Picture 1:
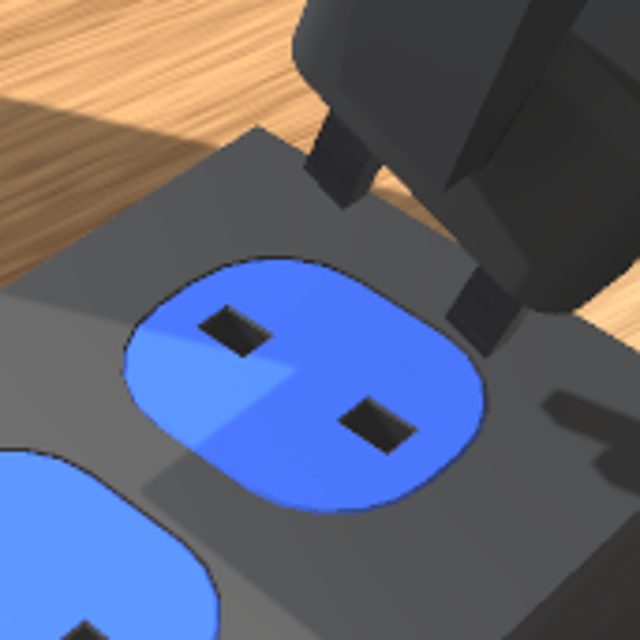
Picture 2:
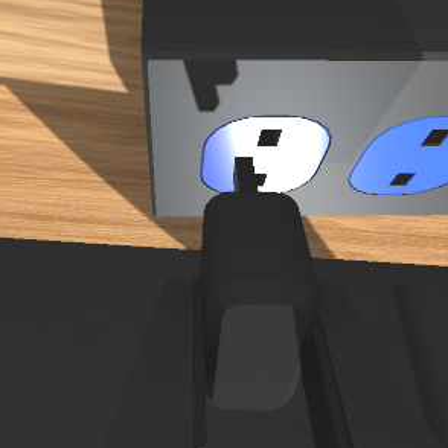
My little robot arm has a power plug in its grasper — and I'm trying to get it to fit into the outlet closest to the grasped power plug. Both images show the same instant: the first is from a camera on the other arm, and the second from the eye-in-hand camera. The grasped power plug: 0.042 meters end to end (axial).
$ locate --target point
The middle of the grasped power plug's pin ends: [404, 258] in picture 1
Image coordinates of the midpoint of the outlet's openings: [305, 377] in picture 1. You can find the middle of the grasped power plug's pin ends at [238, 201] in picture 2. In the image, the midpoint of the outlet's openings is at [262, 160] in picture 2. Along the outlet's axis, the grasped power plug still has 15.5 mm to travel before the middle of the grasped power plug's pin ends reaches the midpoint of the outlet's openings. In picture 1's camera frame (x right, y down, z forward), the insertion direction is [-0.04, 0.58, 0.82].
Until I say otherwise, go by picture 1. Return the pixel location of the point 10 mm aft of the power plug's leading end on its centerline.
[437, 199]
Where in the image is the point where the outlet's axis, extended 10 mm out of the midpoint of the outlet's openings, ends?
[305, 309]
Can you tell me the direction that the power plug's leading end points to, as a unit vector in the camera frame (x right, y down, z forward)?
[-0.33, 0.36, 0.87]
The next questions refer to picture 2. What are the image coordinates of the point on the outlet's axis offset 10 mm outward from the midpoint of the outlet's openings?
[266, 193]
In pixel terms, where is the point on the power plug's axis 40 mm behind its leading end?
[255, 352]
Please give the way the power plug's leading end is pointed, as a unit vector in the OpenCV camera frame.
[0.01, -0.60, 0.80]
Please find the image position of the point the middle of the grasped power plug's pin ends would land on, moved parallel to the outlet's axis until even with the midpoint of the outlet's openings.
[233, 148]
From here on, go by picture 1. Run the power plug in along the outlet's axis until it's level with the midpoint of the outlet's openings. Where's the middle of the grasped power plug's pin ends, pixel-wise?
[397, 365]
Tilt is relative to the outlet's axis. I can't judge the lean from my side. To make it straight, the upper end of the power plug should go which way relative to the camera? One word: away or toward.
away
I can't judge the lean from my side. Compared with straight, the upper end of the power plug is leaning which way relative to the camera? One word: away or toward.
toward
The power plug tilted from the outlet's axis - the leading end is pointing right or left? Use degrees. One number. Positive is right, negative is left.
-17
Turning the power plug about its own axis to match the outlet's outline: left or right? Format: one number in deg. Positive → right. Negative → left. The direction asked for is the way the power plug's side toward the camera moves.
0
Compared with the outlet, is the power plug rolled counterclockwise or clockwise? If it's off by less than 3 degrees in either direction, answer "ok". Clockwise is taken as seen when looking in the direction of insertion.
ok
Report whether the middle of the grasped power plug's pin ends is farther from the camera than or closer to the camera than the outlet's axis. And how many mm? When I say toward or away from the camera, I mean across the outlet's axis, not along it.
Farther, 2.4 mm
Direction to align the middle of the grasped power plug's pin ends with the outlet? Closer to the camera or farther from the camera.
Closer
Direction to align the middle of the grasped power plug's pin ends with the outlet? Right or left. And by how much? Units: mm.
Left, 10.5 mm
